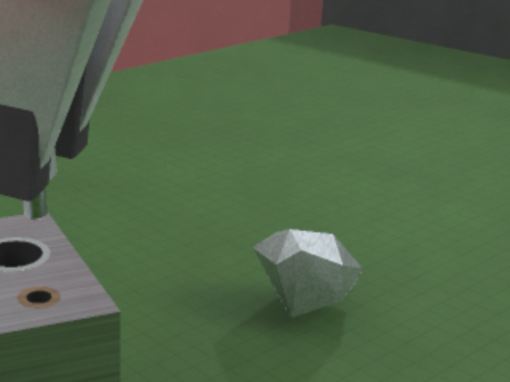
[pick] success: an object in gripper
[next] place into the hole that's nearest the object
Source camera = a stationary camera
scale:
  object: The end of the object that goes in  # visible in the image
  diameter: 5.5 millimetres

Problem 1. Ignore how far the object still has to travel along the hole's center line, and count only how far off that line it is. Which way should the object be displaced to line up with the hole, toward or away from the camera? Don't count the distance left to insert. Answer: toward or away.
toward
